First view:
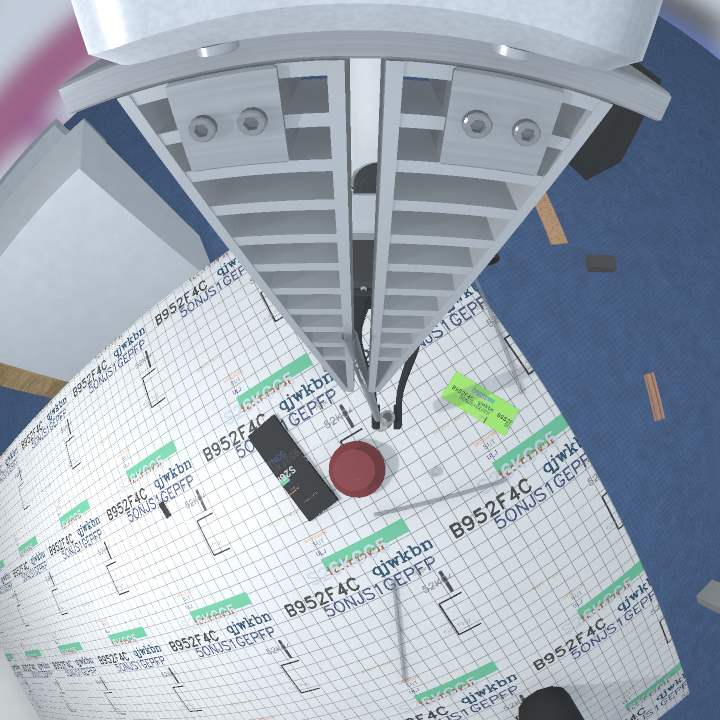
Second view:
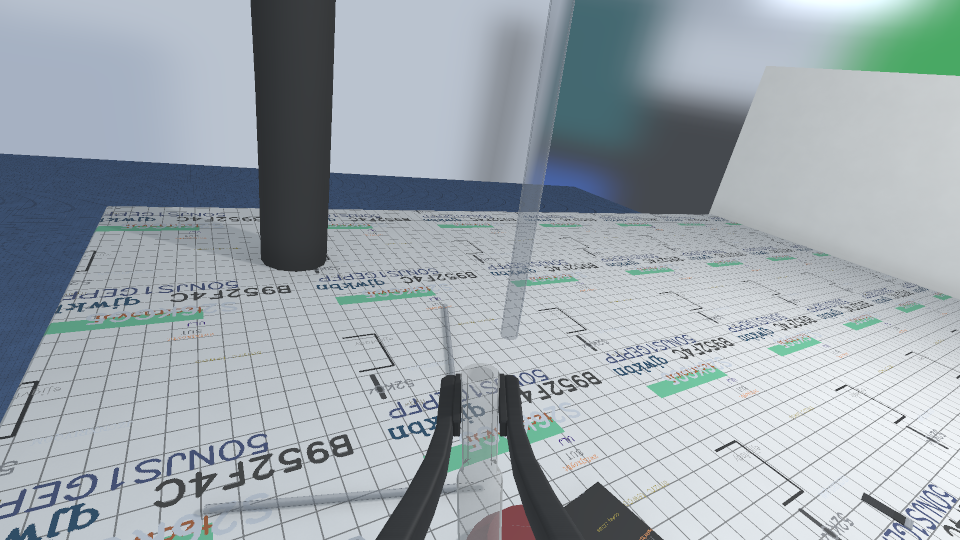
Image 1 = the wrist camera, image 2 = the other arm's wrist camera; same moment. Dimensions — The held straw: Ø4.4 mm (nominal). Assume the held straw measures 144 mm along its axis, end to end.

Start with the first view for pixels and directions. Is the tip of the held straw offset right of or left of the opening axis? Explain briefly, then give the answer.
Tip at (377, 418), opening at (387, 417)
Gap along the axis ≈ 10.6 mm
Pushed straight in, it lands at (376, 419)
Its miss has a component of 10.7 px left
Scale that way ≈ 1.47 px/mm
Offset = 10.7 / 1.47 = 7.3 mm
Final answer: Left

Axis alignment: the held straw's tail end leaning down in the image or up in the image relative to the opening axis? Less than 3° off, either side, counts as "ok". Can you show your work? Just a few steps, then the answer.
Tip at (377, 418)
50 mm back along its center line: (372, 403)
If it were straight, that would be at (382, 411)
The difference has a component of 8.1 px up in the image
At about 1.92 px/mm, that's 8.1 / 1.92 = 4.2 mm
Its tail end leans asin(4.2 / 50) = 5° that way, so its tip points down in the image
Final answer: Up

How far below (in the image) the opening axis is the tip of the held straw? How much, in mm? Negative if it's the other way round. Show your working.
Tip at (377, 418), opening at (387, 417)
Gap along the axis ≈ 10.6 mm
Pushed straight in, it lands at (376, 419)
Its miss has a component of 2.4 px down in the image
Scale that way ≈ 1.46 px/mm
Offset = 2.4 / 1.46 = 1.6 mm
Final answer: 1.6

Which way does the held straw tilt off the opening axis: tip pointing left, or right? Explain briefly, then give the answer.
Tip at (377, 418)
50 mm back along its center line: (372, 403)
If it were straight, that would be at (382, 411)
The difference has a component of 9.5 px left
At about 1.93 px/mm, that's 9.5 / 1.93 = 4.9 mm
Its tail end leans asin(4.9 / 50) = 6° that way, so its tip points right
Final answer: Right
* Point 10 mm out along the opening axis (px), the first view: (388, 415)
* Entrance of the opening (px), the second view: (480, 374)
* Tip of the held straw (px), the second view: (508, 334)
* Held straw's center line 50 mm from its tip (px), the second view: (541, 130)
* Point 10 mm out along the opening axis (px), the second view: (480, 340)
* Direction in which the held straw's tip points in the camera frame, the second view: [-0.10, 0.89, 0.45]
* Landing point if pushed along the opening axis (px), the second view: (507, 370)

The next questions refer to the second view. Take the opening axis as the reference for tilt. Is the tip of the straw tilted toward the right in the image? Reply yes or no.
no
